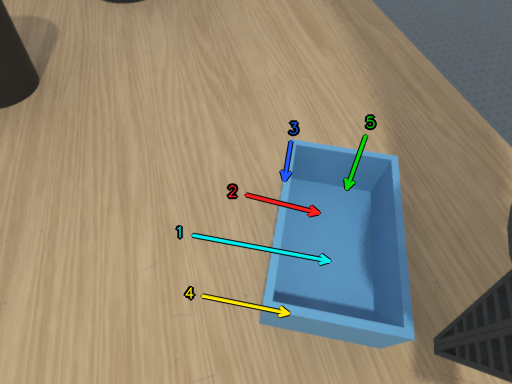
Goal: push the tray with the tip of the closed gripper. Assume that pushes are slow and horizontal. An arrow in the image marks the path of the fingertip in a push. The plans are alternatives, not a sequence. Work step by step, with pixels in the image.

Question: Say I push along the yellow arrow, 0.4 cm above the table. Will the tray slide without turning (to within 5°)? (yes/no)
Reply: Center of mass: (329, 238)
Path: (203, 296) to (288, 313)
Looking along the push, its line passes 4.4 cm right of the center of mass.
Pushing on the right turns it counterclockwise.
Answer: no

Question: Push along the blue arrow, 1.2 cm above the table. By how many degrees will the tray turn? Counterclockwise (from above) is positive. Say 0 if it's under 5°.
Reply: Center of mass: (329, 238)
Path: (290, 142) to (284, 179)
Looking along the push, its line passes 3.2 cm right of the center of mass.
Pushing on the right turns it counterclockwise.
Answer: 9
